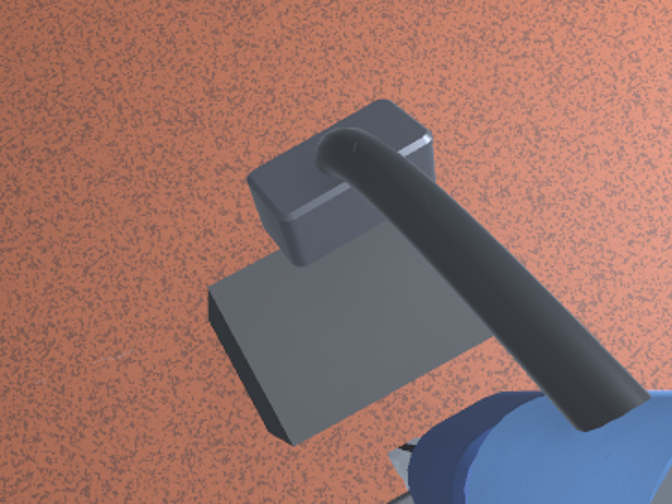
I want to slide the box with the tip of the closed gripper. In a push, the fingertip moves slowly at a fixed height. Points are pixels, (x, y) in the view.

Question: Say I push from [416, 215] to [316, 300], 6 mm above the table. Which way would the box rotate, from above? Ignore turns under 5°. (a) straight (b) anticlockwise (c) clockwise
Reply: b
